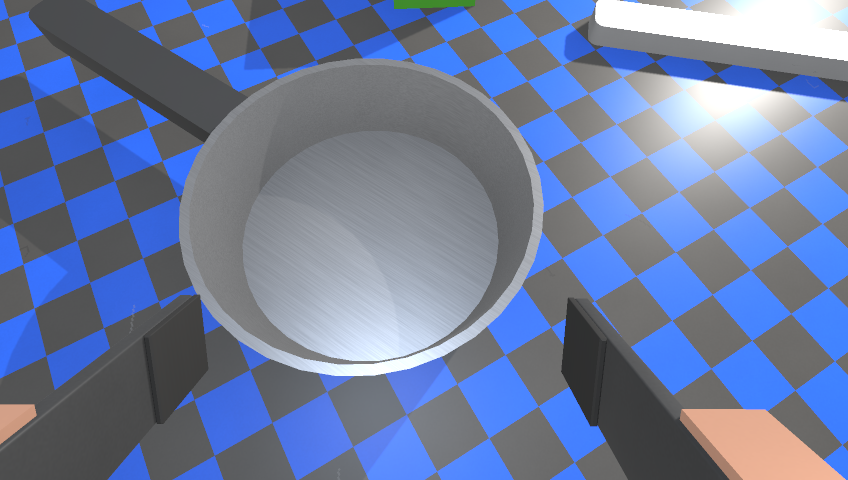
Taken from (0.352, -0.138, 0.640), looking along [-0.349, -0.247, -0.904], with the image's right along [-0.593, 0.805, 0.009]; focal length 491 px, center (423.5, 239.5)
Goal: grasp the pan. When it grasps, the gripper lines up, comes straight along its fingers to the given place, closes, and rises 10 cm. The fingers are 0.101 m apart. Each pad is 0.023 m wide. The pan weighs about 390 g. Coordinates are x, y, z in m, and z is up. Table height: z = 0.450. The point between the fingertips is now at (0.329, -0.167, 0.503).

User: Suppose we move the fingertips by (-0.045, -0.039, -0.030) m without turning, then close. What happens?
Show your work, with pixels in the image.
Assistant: Open fingertips: (253, 200) and (513, 203)
Their height above the table: 0.024 m
Way in: a finger hits the pan at (530, 249).
Answer: A finger hits the pan on the way in.
